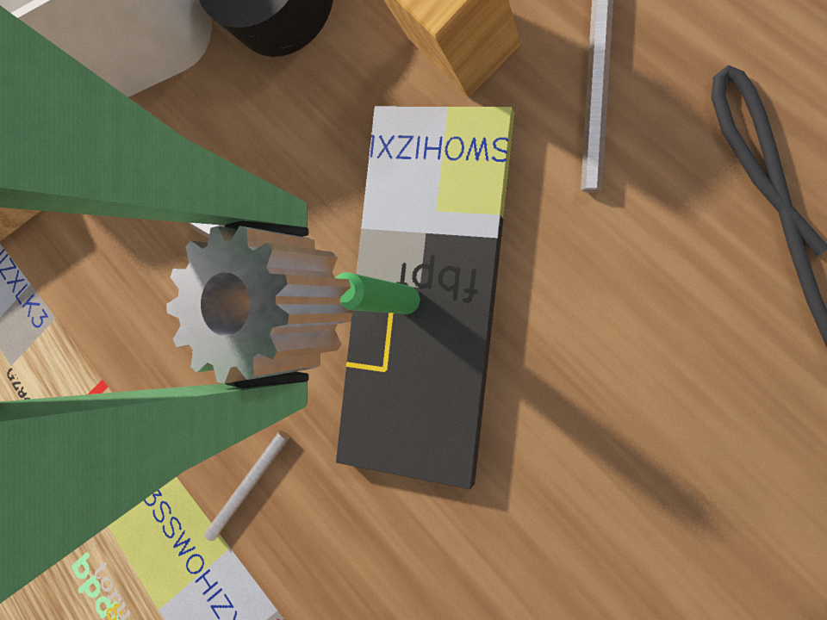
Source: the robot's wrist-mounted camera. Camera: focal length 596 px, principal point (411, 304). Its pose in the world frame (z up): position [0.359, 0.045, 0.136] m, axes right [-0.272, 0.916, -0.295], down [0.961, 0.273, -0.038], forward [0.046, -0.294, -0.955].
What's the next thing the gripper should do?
Tilt the held part's rear end 3° toward the top of the picture and 8° toward the viewer, pivoting on its leading end. Shift the held part 4.1 mm toward the top of the picture and 0.7 mm away from the viewer. Then slide it straight on.

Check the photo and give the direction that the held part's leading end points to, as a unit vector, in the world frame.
[-0.07, 0.12, -0.99]
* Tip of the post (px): (343, 290)
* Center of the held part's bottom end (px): (294, 304)
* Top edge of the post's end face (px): (345, 278)
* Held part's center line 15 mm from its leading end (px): (241, 304)
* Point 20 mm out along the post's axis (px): (303, 284)
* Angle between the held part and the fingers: 21°
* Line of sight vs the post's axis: 24°

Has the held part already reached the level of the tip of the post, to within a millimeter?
No
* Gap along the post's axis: 24.2 mm
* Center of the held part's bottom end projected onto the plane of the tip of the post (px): (344, 308)
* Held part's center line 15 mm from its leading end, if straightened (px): (251, 300)
